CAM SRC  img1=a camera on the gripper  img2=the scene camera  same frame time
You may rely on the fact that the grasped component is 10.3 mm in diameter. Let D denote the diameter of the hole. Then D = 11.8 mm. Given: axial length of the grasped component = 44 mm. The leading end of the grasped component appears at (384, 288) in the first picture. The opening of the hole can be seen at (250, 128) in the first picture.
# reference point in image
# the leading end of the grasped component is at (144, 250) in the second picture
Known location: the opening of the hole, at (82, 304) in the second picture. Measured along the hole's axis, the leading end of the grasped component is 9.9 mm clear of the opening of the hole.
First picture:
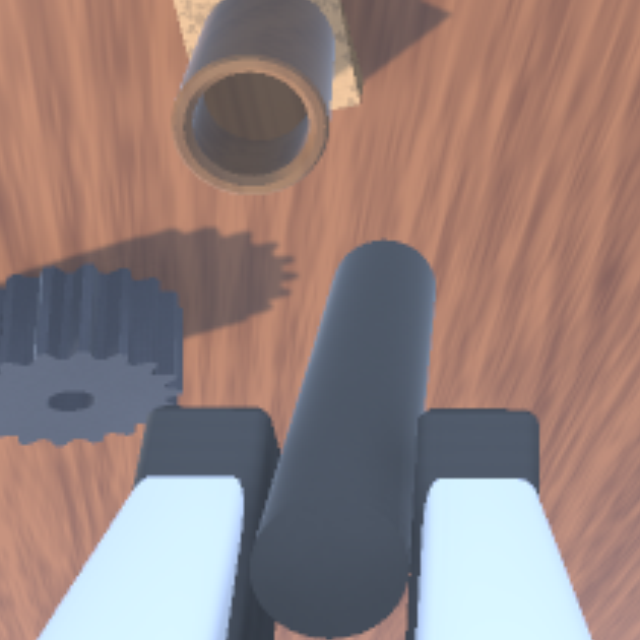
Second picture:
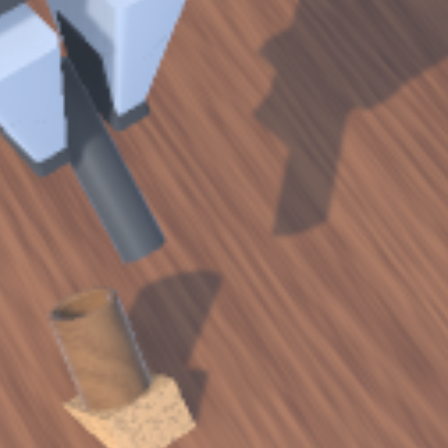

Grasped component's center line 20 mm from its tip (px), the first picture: (365, 386)
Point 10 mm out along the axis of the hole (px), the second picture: (66, 264)
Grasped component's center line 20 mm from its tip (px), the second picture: (100, 169)
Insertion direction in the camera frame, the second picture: [0.31, 0.86, 0.41]
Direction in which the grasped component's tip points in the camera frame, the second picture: [0.45, 0.84, 0.30]
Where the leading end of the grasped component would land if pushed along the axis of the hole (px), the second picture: (160, 290)
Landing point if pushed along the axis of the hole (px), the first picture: (383, 238)

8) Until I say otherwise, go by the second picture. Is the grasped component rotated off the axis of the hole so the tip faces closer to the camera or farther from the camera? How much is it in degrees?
7° closer

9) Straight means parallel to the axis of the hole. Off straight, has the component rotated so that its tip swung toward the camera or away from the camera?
Toward the camera

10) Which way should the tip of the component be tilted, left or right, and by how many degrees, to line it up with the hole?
Left, 7 degrees

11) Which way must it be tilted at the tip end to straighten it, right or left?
left

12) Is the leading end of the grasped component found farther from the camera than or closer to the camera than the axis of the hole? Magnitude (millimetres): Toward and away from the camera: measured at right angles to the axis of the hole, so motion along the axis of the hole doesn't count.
9 mm closer

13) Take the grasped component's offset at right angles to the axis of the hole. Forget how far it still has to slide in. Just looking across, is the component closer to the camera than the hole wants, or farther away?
closer

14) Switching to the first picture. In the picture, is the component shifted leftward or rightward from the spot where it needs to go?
It's shifted rightward.

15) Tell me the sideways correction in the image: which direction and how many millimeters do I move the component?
Left, 15 mm
